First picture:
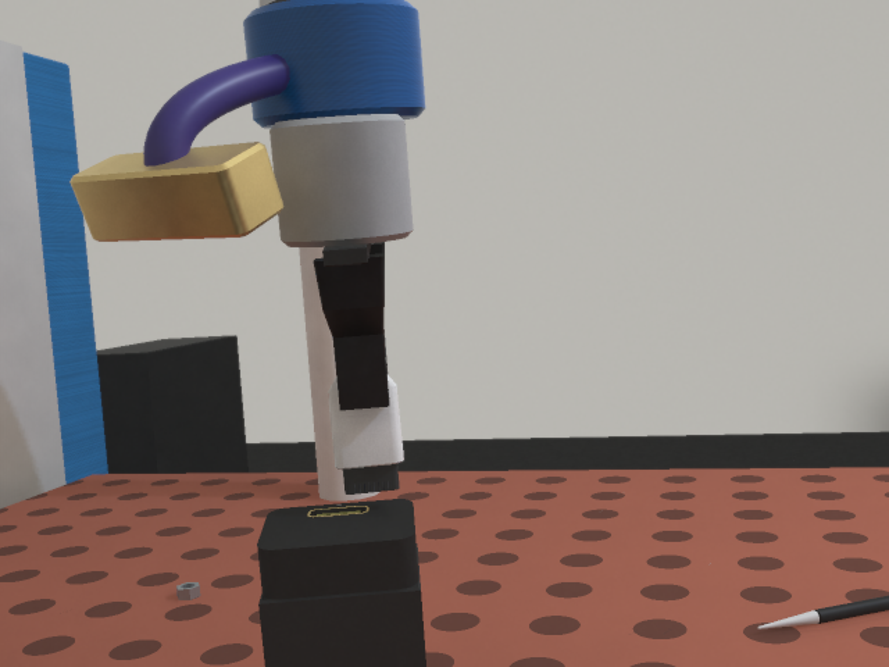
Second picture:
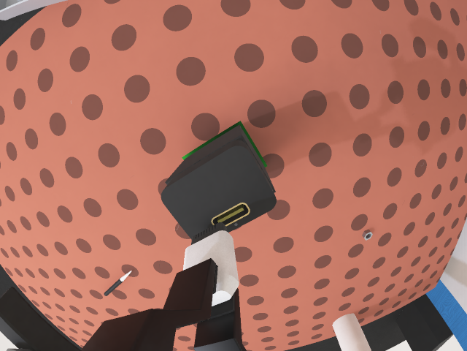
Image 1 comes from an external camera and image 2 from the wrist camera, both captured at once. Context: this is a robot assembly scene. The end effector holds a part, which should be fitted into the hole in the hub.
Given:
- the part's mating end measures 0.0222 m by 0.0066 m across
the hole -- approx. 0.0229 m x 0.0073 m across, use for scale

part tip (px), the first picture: x=372, y=490
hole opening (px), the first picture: x=338, y=511
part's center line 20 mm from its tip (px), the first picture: x=367, y=442
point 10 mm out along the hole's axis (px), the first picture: x=336, y=488
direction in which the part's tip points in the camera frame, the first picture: [0.10, 0.99, 0.04]
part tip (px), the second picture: x=208, y=233
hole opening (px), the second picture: x=230, y=216
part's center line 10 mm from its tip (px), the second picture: x=208, y=244
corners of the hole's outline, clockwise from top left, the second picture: x=211, y=220, x=243, y=202, x=250, y=212, x=217, y=229
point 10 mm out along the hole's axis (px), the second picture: x=230, y=224
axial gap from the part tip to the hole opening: 7.7 mm
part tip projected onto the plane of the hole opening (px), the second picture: x=210, y=226
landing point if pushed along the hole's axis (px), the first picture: x=374, y=508
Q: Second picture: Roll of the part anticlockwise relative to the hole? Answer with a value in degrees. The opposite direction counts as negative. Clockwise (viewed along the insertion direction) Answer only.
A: 0
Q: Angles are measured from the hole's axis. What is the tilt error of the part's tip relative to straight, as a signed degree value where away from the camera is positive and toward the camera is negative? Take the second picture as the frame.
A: -5°
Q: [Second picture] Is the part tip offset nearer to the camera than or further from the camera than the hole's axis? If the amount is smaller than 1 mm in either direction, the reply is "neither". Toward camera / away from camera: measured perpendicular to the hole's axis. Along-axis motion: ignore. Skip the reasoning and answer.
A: further
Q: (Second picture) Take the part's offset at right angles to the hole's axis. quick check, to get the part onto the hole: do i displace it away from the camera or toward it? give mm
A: toward the camera, 8.8 mm
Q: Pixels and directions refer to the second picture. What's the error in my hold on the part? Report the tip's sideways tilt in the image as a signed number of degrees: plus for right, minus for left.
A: -6°
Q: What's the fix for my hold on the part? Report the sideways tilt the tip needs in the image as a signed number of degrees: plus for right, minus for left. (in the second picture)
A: 6°
